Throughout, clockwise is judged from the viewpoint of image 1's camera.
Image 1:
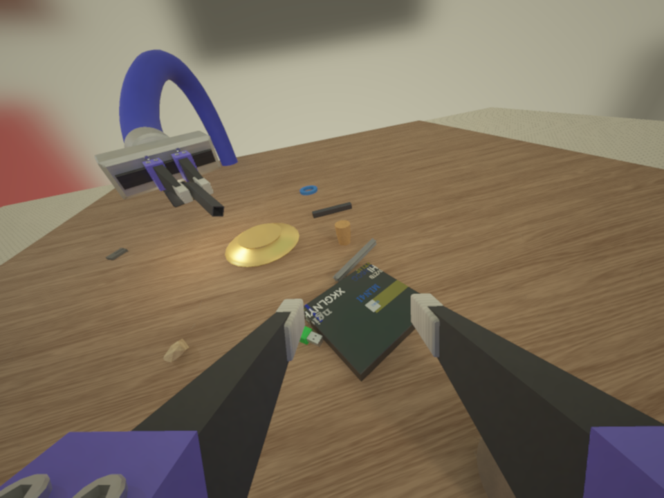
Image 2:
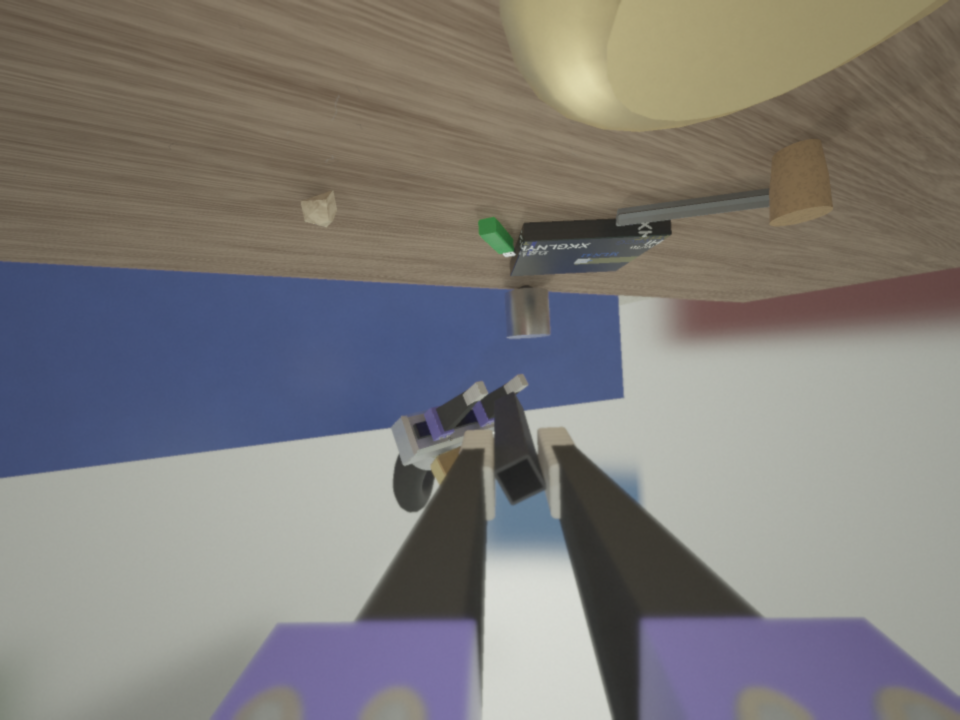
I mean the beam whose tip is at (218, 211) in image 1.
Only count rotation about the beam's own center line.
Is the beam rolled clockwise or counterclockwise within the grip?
Clockwise
